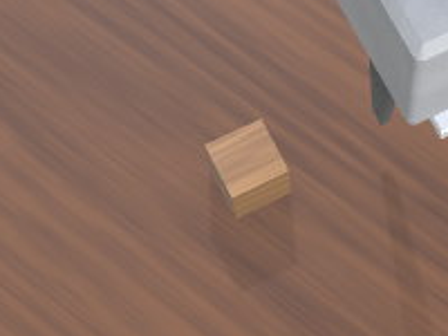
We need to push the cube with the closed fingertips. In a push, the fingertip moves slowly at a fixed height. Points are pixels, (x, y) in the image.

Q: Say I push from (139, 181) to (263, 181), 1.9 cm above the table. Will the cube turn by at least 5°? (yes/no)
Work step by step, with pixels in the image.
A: In the image, it goes mostly right.
The center of mass is at (248, 169). Projected to the push's height, it's at (247, 163).
The push's line passes below the center of mass.
Pushing right, below the center of mass, turns it counterclockwise.
Answer: yes
